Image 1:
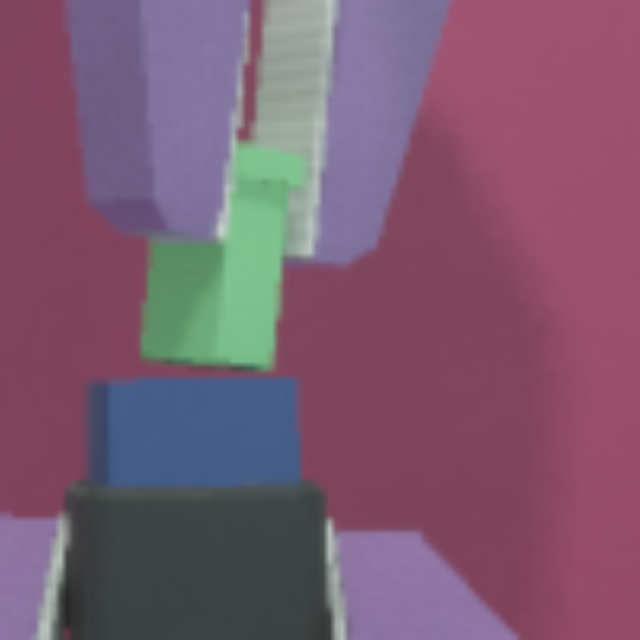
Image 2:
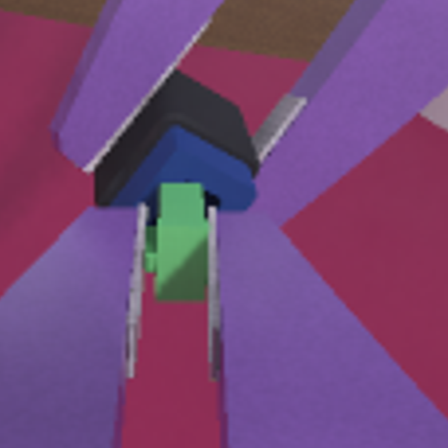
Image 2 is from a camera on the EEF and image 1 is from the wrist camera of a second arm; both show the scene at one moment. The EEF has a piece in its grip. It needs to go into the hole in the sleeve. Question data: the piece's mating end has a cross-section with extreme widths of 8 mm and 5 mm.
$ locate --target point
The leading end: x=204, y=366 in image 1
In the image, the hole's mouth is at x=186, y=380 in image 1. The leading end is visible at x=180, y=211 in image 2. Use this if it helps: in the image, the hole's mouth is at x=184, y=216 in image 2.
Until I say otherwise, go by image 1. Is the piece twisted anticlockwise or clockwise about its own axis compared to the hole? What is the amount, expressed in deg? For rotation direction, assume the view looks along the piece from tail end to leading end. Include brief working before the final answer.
Across its leading end, its midline runs from x=175, y=363 to x=233, y=369
Matched to the hole, that would run from x=166, y=362 to x=242, y=370
So it's rolled about 33° anticlockwise
=> 33° anticlockwise

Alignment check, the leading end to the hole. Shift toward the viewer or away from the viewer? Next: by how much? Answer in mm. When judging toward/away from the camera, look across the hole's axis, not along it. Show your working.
Image 1: leading end at x=204, y=366, hole at x=186, y=380
Image 2: leading end at x=180, y=211, hole at x=184, y=216
Let g be the gap along the axis, d the offset away from image 1's camera, and s the offset to the right in image 1
s ≈ 1.2 mm
In image 1 it looks 0.9 mm out along the axis: 1.0 g - 0.02 d = 0.9
In image 2 it looks -0.3 mm across the axis (right is positive): -0.8 d - 0.61 s = -0.3
Solving: g = 0.9 mm, d = -0.5 mm
=> 0.5 mm away
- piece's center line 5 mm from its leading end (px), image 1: x=212, y=291
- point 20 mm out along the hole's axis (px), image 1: x=179, y=82
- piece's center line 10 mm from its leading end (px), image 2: x=181, y=247
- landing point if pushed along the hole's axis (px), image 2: x=179, y=207
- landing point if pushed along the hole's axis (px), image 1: x=205, y=380
